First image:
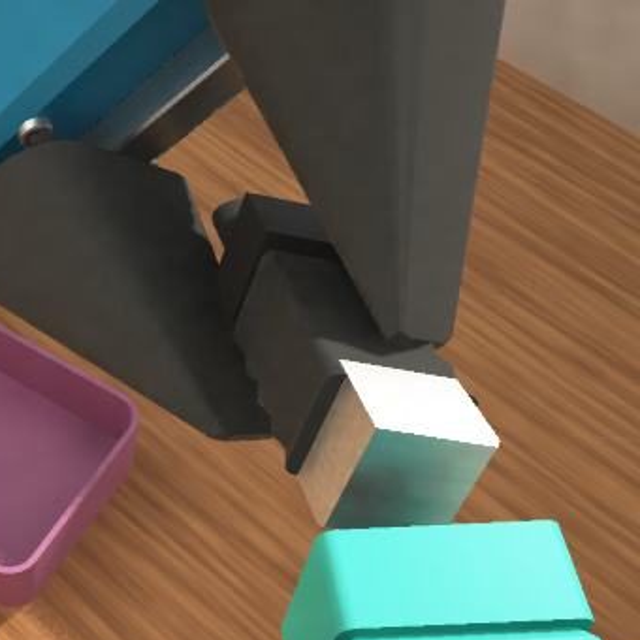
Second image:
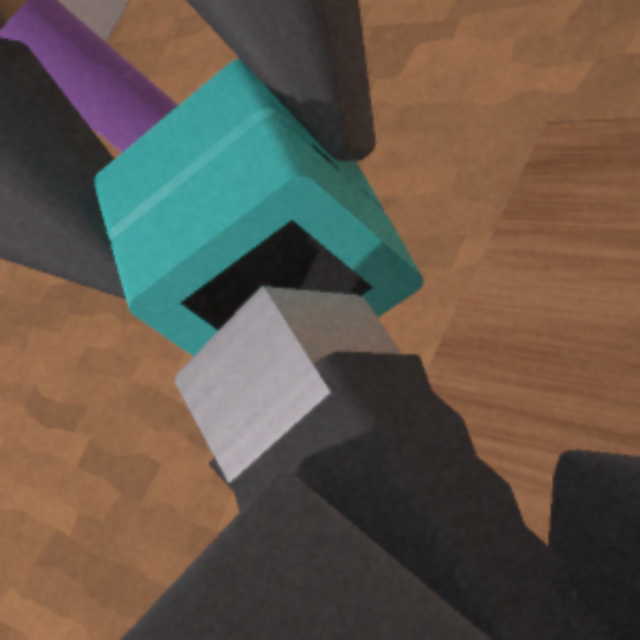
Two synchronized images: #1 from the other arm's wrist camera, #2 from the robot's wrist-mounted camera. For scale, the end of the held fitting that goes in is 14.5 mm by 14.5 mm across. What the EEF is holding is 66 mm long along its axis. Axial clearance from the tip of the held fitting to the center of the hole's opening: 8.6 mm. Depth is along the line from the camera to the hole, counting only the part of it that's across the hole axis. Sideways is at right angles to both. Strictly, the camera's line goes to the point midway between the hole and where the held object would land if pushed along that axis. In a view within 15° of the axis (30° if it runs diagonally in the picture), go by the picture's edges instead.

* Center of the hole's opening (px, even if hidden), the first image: (408, 581)
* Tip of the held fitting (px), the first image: (408, 488)
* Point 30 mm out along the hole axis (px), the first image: (349, 363)
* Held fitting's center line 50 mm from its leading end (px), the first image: (289, 271)
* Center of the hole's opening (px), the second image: (276, 295)
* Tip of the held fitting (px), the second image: (265, 335)
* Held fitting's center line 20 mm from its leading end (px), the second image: (372, 509)
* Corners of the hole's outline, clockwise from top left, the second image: (178, 303), (292, 219), (374, 287), (262, 363)
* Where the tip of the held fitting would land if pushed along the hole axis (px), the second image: (243, 277)
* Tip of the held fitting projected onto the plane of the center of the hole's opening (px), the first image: (428, 558)
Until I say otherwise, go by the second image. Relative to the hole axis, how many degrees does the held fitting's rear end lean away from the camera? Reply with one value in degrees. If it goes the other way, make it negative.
16.1
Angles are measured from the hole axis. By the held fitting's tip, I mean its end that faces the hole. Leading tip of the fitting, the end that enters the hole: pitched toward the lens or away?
Toward the lens
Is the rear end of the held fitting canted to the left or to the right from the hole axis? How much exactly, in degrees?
Right, 8.6°
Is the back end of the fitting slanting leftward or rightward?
It slants rightward.
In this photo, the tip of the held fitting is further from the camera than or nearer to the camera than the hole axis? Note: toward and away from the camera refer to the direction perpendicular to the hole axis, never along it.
Nearer
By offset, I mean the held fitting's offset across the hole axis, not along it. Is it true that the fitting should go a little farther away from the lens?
Yes
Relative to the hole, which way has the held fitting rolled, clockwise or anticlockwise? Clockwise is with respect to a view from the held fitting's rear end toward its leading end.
Anticlockwise
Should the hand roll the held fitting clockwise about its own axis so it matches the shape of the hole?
Yes
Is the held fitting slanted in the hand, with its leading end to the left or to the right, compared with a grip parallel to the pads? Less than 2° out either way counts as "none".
Left
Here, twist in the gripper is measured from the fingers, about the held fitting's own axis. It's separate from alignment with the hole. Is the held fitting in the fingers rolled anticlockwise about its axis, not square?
No
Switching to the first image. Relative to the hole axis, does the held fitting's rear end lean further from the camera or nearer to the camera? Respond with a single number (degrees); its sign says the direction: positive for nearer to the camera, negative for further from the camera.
-16.2
